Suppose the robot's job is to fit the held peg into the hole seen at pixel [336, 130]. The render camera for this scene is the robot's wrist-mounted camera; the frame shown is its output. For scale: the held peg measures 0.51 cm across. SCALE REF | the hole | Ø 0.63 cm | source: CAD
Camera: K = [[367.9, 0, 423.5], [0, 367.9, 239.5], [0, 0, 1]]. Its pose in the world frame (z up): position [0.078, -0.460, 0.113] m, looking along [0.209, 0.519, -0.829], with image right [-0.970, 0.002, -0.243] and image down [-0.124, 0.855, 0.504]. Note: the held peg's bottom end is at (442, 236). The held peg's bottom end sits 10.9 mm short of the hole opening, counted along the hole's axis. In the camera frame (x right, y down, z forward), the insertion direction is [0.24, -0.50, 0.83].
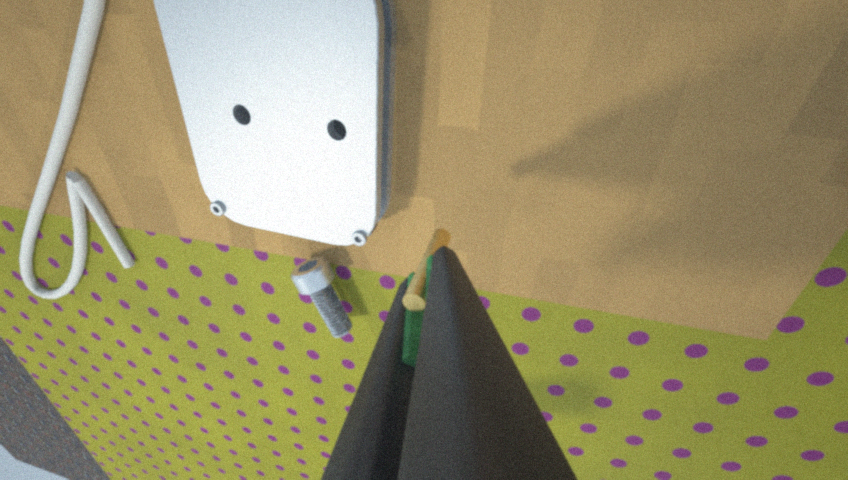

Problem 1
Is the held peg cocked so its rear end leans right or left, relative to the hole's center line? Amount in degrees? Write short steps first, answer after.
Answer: Tip at (442, 236)
20 mm back along its center line: (423, 280)
If it were straight, that would be at (424, 278)
The difference has a component of 1.7 px left
At about 4.16 px/mm, that's 1.7 / 4.16 = 0.4 mm
Its rear end leans asin(0.4 / 20) = 1° that way, so its tip points right
Answer: 1° left
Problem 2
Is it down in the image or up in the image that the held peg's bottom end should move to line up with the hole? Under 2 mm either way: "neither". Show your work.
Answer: Tip at (442, 236), hole at (336, 130)
Gap along the axis ≈ 10.9 mm
Pushed straight in, it lands at (449, 218)
Its miss has a component of 77.9 px down in the image
Scale that way ≈ 3.19 px/mm
Offset = 77.9 / 3.19 = 24.4 mm
Answer: Up
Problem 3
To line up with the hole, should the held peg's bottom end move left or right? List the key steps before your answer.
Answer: Tip at (442, 236), hole at (336, 130)
Gap along the axis ≈ 10.9 mm
Pushed straight in, it lands at (449, 218)
Its miss has a component of 109.7 px right
Scale that way ≈ 3.22 px/mm
Offset = 109.7 / 3.22 = 34.1 mm
Answer: Left
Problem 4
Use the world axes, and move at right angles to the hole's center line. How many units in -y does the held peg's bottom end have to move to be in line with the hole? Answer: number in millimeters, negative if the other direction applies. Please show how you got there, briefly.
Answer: Move right ≈ -34.0 mm, along [-1.00, 0.00, 0.00]
Move down in the image ≈ -24.4 mm, along [0.00, 1.00, 0.00]
y: -34.0 × 0.0 + -24.4 × 1.0 = -24.4 mm
Answer: 24.4
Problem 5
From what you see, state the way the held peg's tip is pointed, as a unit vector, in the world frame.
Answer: [-0.02, -0.04, -1.00]
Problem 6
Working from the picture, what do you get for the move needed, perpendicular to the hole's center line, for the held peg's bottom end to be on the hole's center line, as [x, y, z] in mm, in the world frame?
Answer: [34.0, -24.5, 0.0]
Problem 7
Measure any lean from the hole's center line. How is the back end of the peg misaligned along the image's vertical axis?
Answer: Tilted down
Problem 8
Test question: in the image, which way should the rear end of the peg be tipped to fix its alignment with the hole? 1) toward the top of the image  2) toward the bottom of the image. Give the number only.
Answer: 1
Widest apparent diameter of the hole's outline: 23 px
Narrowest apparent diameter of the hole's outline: 19 px
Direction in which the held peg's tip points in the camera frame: [0.26, -0.53, 0.80]
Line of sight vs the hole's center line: 31°
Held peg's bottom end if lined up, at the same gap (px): (318, 140)
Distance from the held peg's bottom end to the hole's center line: 41.9 mm
